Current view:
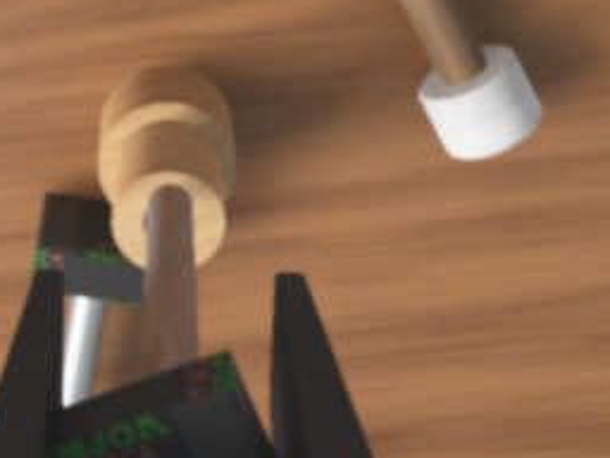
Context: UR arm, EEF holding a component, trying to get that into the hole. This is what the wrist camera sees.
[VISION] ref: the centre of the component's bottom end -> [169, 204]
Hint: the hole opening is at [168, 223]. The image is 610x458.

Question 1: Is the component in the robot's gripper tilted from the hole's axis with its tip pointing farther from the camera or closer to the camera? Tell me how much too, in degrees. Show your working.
Tip at [169, 204]
30 mm back along its center line: [170, 349]
If it were straight, that would be at [173, 359]
The difference has a component of 10.3 px closer to the camera
At about 10.04 px/mm, that's 10.3 / 10.04 = 1.0 mm
Its back end leans asin(1.0 / 30) = 2° that way, so its tip points farther from the camera
Answer: Farther, 2°
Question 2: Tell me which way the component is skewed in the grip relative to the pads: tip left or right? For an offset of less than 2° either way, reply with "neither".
neither
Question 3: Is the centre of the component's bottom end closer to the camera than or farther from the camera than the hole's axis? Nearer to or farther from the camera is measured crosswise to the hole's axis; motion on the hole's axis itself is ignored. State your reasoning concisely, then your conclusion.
Tip at [169, 204], hole at [168, 223]
Gap along the axis ≈ 4.1 mm
Pushed straight in, it lands at [169, 187]
Its miss has a component of 35.4 px closer to the camera
Scale that way ≈ 8.34 px/mm
Offset = 35.4 / 8.34 = 4.2 mm
Answer: Closer
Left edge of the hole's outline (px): [142, 223]
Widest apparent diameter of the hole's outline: 52 px
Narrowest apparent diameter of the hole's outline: 47 px
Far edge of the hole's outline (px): [169, 246]
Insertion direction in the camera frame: [0.01, -0.35, 0.94]
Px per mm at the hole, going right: 9.2
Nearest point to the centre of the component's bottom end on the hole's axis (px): [168, 241]
